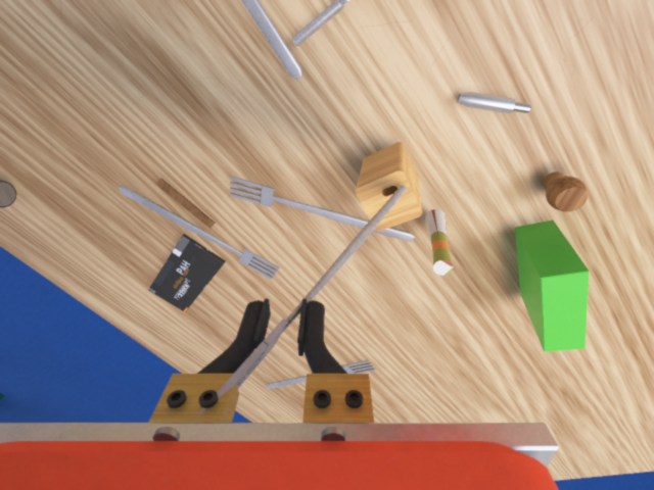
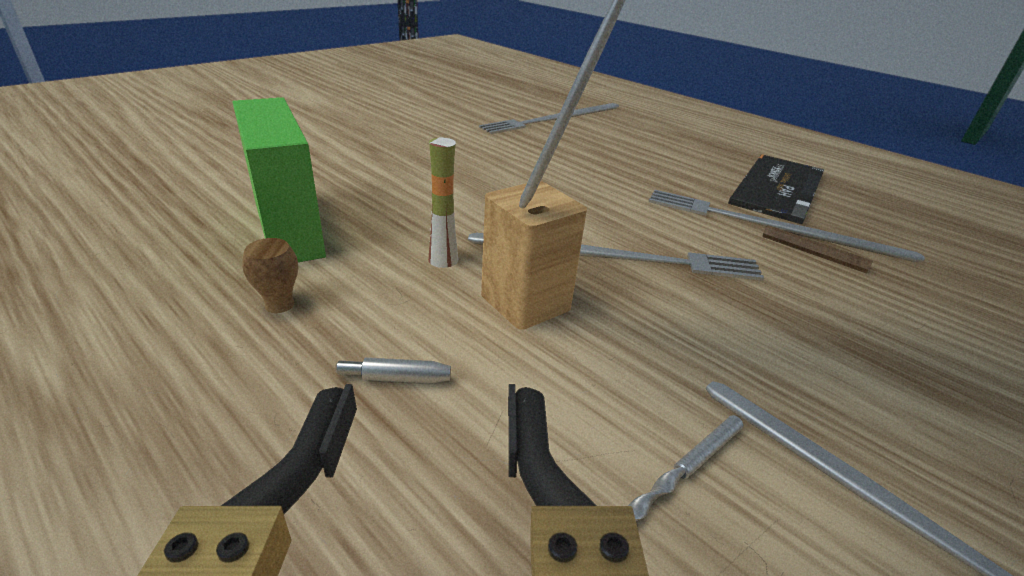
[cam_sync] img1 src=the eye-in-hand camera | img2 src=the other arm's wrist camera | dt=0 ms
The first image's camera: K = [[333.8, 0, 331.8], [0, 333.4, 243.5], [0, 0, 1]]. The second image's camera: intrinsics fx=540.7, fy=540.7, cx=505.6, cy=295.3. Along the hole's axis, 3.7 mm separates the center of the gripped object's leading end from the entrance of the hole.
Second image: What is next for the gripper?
Tilt the gripped object's tail end 19° to the left and 3° toward the viewer, pivoting on its leading end. Twist it 36° clockwise, as seen from its tail end. Shift the gripped object 6.8 mm to the right and 5.2 mm away from the viewer. Then slide it straight in.
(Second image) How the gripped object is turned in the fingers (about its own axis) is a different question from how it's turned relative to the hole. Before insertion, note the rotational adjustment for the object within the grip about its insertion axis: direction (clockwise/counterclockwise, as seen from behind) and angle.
Counterclockwise, 24°
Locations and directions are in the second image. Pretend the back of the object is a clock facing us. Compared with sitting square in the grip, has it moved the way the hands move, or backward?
It has moved the way the hands move, 24°.
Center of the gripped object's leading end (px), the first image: (402,189)
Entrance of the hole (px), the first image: (389,191)
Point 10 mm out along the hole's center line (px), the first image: (389,198)
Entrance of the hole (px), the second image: (538,210)
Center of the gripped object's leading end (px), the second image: (522,206)
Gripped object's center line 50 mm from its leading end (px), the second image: (578,88)
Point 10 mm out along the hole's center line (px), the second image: (541,188)
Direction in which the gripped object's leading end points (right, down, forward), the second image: [-0.39, 0.77, 0.51]
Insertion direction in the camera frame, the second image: [-0.06, 0.81, 0.58]
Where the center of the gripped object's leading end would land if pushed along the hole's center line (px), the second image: (521,214)
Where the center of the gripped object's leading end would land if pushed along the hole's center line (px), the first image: (402,186)
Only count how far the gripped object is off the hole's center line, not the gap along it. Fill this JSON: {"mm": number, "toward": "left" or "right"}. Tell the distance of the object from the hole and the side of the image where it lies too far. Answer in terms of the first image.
{"mm": 7.9, "toward": "right"}
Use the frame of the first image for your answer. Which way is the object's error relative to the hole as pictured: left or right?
Right
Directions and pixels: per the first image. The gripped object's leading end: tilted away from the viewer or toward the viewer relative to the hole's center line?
Away
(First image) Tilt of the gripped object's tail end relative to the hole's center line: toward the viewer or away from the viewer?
Toward
